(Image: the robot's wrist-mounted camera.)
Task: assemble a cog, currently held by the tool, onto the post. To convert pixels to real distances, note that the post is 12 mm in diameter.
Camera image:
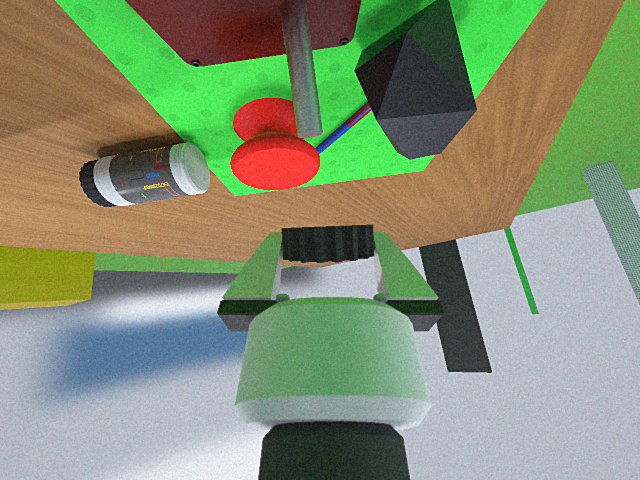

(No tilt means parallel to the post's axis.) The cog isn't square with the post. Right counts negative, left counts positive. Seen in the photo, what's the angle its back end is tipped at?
6°
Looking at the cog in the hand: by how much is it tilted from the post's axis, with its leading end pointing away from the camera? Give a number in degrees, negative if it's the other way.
6
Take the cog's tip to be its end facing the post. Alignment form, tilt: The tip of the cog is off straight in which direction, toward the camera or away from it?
The tip is off straight by 6° away from the camera.
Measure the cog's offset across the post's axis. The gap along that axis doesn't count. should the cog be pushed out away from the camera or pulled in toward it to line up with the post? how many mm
pulled in toward the camera, 5 mm
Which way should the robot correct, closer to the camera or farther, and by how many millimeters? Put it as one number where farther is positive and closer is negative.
-5 mm
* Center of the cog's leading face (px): [327, 226]
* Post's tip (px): [310, 134]
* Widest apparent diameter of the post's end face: 25 px
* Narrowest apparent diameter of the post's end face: 6 px
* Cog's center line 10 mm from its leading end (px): [327, 245]
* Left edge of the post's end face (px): [297, 136]
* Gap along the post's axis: 45 mm
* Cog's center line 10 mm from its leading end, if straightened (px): [329, 245]
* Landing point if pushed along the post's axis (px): [314, 136]
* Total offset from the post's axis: 5 mm
